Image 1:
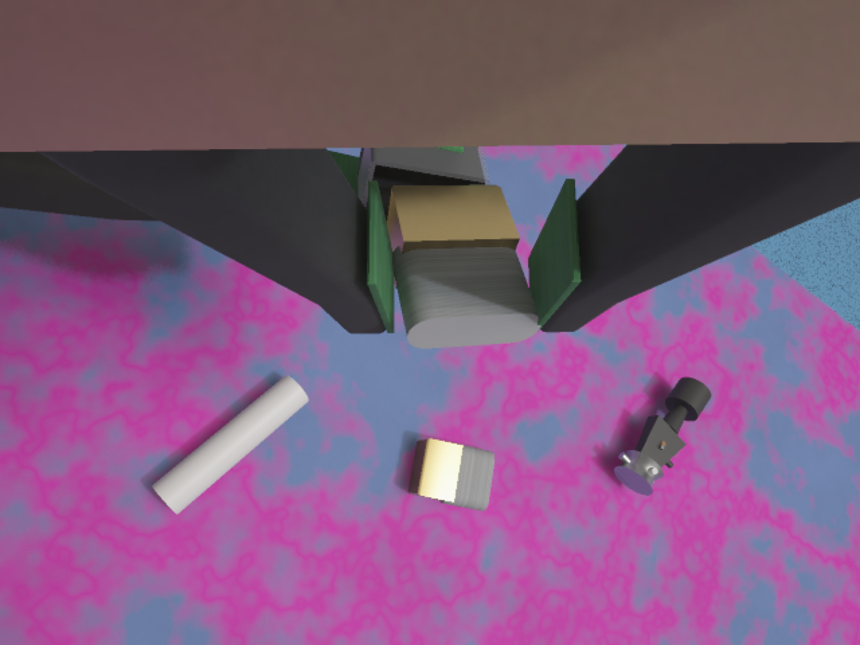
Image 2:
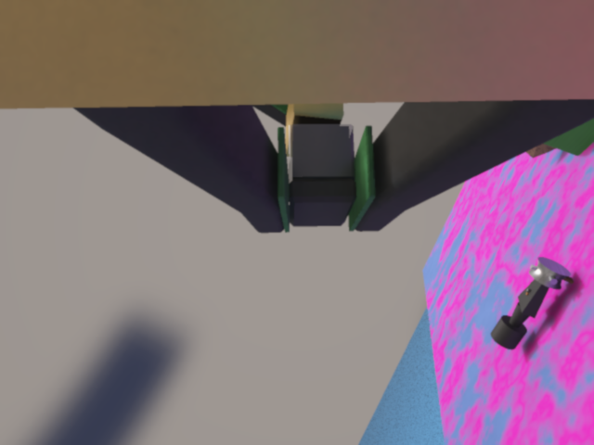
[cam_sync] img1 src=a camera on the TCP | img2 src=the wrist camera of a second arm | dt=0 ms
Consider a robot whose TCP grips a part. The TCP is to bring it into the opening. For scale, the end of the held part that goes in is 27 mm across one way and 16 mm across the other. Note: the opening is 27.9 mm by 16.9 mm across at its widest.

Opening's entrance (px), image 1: [423, 201]
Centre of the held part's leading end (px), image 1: [440, 208]
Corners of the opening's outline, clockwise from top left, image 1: [375, 164], [485, 183], [465, 233], [363, 218]
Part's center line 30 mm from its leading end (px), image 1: [467, 302]
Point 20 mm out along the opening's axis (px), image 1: [429, 255]
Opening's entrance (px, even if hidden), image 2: [318, 146]
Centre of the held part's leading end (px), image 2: [311, 139]
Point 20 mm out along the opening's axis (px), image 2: [316, 92]
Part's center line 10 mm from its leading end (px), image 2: [312, 115]
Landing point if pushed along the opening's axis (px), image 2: [312, 150]
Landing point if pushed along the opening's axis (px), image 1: [439, 198]

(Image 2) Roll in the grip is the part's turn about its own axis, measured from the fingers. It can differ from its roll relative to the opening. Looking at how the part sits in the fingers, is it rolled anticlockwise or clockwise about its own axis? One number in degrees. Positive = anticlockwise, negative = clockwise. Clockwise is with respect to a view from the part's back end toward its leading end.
-10

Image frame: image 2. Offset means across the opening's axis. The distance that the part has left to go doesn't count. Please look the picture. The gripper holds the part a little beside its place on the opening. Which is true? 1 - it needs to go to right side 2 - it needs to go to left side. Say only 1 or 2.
1

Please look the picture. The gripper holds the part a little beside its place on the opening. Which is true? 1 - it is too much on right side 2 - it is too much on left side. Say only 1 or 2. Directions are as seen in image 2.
2

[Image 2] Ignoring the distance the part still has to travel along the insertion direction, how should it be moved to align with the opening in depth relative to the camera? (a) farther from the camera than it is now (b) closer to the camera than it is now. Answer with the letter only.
b

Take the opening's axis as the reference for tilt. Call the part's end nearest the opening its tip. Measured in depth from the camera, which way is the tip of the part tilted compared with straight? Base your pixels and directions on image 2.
Toward the camera

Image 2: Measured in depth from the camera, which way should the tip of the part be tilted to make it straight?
Away from the camera

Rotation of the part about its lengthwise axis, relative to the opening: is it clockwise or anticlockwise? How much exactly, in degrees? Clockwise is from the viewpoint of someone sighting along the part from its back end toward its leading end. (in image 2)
Anticlockwise, 6 degrees

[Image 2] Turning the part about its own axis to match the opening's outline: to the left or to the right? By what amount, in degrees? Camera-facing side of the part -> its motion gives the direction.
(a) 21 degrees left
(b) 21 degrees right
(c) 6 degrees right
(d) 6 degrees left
d

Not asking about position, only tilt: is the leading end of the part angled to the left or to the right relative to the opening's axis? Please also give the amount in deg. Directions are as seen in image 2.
Left, 2 degrees

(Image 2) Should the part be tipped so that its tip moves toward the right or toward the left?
Its tip should move toward the right.
